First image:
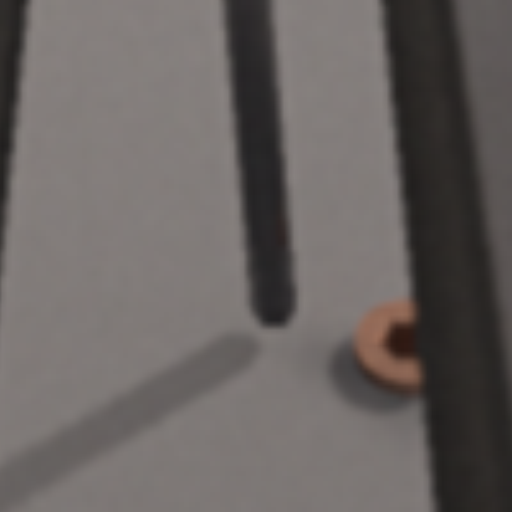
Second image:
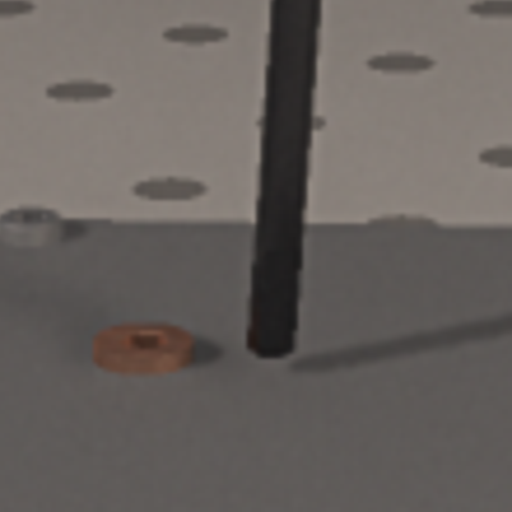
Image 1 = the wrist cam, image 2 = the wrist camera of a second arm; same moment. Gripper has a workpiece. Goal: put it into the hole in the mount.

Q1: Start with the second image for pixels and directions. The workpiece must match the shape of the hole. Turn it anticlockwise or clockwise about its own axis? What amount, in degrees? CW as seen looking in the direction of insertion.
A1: Unclear from this view: probably between 19° clockwise and 12° anticlockwise. I'd look again from closer, or from another side.

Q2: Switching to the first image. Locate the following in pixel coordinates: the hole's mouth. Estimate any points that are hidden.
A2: (405, 340)

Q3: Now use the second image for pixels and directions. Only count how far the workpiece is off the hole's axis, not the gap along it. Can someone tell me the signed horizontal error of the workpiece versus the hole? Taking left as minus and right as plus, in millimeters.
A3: +11.4 mm

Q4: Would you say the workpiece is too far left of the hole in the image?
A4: No

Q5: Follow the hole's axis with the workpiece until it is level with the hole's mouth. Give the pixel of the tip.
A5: (270, 354)

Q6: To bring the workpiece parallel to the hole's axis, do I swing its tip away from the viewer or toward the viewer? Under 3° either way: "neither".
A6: neither

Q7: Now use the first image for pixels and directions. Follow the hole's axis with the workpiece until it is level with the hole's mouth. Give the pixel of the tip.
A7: (274, 314)

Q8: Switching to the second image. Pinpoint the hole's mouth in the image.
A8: (143, 339)

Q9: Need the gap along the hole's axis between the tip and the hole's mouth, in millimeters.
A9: 0.3 mm

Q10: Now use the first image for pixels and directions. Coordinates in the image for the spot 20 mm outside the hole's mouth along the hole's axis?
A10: (410, 174)

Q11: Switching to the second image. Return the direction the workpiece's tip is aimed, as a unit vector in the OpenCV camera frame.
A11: [-0.03, 0.88, 0.47]

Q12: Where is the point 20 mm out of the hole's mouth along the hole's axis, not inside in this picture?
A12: (143, 122)

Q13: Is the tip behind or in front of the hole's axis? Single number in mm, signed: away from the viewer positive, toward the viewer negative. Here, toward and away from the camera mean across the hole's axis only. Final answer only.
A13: -4.1

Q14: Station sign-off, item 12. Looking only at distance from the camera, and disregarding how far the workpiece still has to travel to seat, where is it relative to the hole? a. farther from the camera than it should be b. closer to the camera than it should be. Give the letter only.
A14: b

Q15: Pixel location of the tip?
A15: (270, 351)

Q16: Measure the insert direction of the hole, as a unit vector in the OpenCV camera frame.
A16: [0.02, 0.88, 0.47]

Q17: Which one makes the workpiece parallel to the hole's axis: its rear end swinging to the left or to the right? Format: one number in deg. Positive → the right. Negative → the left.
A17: -3

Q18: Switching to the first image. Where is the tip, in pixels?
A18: (274, 312)

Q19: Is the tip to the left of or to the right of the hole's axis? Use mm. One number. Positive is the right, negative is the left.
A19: -11.9
